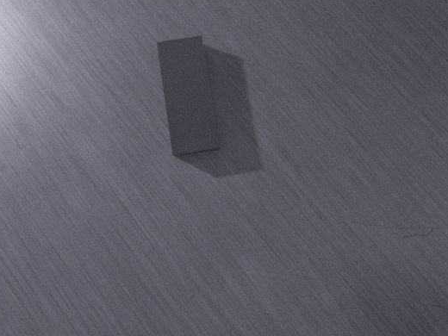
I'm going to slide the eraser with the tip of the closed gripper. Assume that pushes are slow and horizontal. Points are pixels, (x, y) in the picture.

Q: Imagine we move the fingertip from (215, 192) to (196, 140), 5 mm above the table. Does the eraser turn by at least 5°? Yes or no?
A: No
